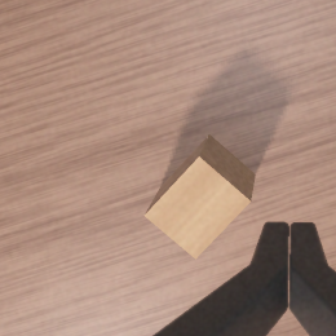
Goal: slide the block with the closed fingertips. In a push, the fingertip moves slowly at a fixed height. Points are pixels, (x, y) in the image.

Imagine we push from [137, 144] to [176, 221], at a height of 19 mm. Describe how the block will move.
It slides, and turns counterclockwise by about 45° (seen from above).
